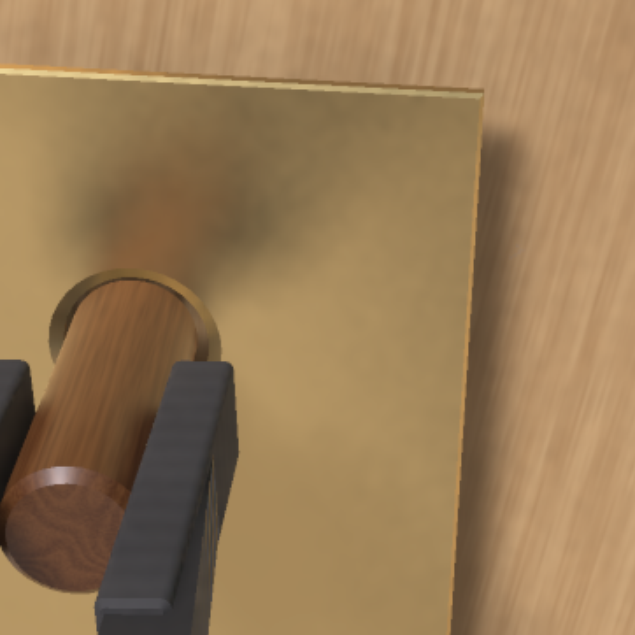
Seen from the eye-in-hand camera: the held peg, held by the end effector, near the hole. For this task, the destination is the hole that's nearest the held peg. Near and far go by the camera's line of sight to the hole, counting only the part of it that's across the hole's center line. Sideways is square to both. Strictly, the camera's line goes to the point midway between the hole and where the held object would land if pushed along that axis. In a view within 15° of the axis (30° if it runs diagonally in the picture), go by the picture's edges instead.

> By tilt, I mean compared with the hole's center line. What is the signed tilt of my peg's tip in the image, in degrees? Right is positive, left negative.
-2°
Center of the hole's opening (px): (135, 346)
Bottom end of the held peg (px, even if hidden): (136, 332)
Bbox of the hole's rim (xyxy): [62, 281, 207, 409]
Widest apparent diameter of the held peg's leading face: 106 px
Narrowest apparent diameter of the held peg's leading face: 91 px
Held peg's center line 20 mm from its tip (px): (102, 437)
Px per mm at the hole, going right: 10.3
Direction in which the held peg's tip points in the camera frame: [-0.02, -0.45, 0.89]
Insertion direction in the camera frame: [0.01, -0.45, 0.89]

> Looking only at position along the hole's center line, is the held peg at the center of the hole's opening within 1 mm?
Yes
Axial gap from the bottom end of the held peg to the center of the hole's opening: 0 mm
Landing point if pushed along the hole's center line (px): (136, 330)
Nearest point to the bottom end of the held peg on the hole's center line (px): (134, 347)
